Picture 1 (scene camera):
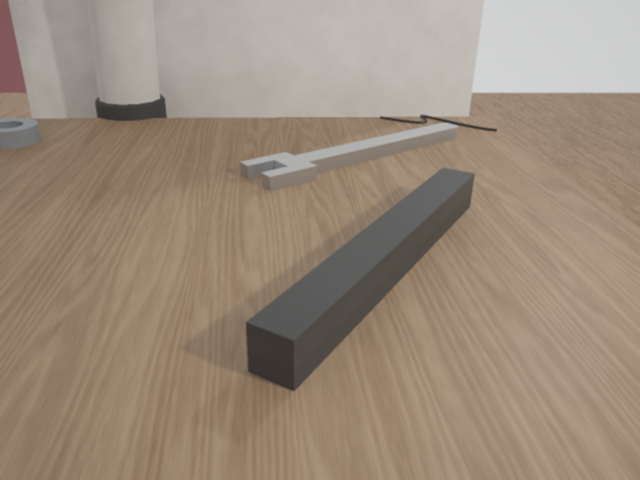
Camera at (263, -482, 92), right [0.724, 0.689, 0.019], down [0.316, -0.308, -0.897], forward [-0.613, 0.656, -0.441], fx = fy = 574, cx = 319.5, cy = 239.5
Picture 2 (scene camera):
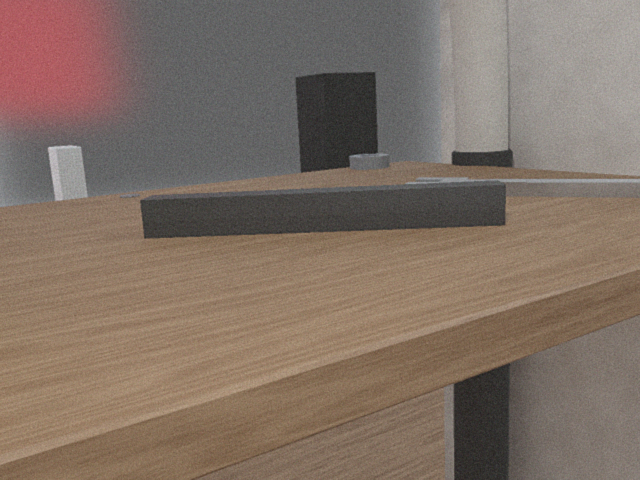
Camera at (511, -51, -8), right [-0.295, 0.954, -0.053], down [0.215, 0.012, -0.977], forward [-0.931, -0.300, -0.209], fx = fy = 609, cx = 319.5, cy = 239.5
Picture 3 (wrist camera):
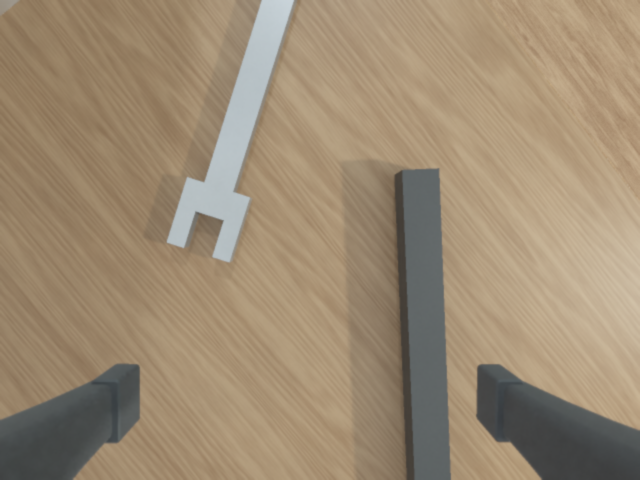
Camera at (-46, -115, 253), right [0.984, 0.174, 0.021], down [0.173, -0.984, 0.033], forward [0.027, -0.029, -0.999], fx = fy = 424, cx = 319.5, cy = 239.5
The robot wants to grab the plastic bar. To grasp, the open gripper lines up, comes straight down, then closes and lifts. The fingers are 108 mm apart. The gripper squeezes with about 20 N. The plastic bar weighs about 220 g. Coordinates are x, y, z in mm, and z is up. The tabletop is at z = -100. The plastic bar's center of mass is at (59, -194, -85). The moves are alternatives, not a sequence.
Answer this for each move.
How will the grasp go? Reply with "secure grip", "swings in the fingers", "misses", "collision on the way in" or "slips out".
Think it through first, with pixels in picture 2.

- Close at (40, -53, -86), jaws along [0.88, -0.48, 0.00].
Open fingertips: (468, 217) and (541, 196)
Their height above the table: 14 mm
Way in: clear.
The fingers overlap it by 17 mm from their tips.
They meet a corner or a slope.
That's too steep for friction to hold.
Answer: slips out

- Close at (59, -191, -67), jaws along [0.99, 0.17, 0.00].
Open fingertips: (313, 197) and (331, 179)
Their height above the table: 33 mm
Way in: clear.
Between the pads: nothing. They close 2 mm short of it.
Answer: misses

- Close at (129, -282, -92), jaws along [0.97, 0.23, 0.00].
Open fingertips: (152, 253) and (197, 222)
Their height above the table: 8 mm
Way in: a finger hits the plastic bar at (187, 194).
Answer: collision on the way in

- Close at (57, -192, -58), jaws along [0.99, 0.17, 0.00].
Open fingertips: (313, 184) and (330, 169)
Their height above the table: 42 mm
Way in: clear.
Between the pads: nothing. They close 11 mm short of it.
Answer: misses

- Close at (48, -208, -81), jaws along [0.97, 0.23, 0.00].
Open fingertips: (301, 214) and (313, 194)
Their height above the table: 19 mm
Way in: clear.
The fingers overlap it by 12 mm from their tips.
Width at the pads: 28 mm
Once gripped, the pads press on it head-on.
Weight: about 220 g
Center of mass: (320, 209), 11 mm horizontally from the middle of where it's gripped
The pads can hold that.
Answer: secure grip
